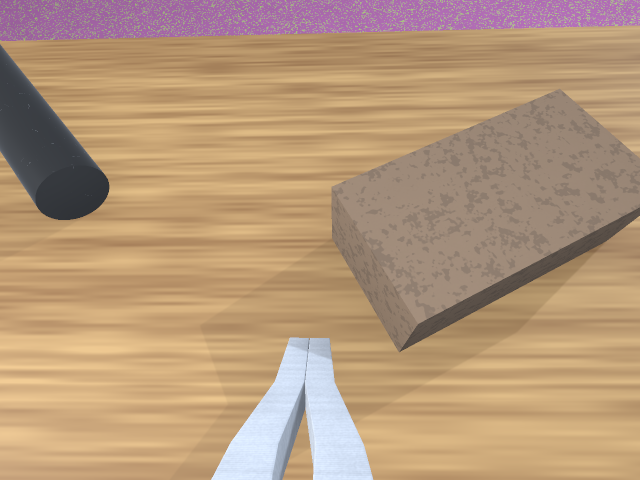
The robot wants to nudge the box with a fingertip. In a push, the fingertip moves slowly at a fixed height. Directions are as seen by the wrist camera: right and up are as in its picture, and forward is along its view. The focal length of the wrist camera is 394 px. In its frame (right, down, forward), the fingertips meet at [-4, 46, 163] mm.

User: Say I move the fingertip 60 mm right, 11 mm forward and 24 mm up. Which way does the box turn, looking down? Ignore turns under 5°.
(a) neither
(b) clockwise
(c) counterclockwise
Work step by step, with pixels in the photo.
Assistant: The push goes from [309, 350] to [446, 289].
In the photo, it goes mostly right.
The center of mass is at [481, 216]. Projected to the push's height, it's at [474, 228].
The push's line passes below the center of mass.
Pushing right, below the center of mass, turns it counterclockwise.
Answer: c
